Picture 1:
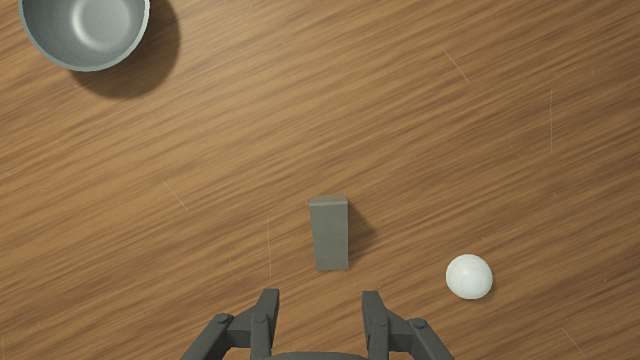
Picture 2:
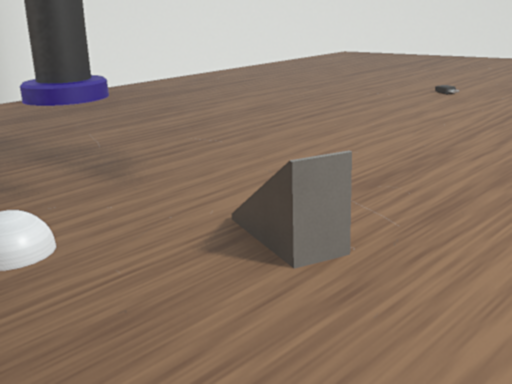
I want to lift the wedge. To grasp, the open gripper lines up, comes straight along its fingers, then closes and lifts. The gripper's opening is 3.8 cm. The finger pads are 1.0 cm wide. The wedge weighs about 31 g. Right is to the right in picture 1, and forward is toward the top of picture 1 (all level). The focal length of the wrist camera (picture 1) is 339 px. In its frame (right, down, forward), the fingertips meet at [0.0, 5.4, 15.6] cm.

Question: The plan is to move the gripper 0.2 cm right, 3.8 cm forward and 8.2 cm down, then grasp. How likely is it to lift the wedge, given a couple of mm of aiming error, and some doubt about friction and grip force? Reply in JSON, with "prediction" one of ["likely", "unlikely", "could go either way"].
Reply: {"prediction": "likely"}

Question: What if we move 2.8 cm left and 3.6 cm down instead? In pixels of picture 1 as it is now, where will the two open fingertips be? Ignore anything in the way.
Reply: [238, 270] and [305, 272]

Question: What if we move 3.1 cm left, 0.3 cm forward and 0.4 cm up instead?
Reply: [208, 294] and [293, 296]

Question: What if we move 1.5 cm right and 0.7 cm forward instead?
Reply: [311, 281] and [394, 283]

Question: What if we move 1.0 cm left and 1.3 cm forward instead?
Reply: [257, 268] and [340, 270]

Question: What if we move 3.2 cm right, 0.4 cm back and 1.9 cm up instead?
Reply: [352, 325] and [446, 328]

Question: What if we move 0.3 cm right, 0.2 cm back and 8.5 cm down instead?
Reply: [299, 251] and [352, 252]

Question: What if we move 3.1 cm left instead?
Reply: [212, 296] and [294, 298]

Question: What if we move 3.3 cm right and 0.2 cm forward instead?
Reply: [350, 293] and [433, 295]
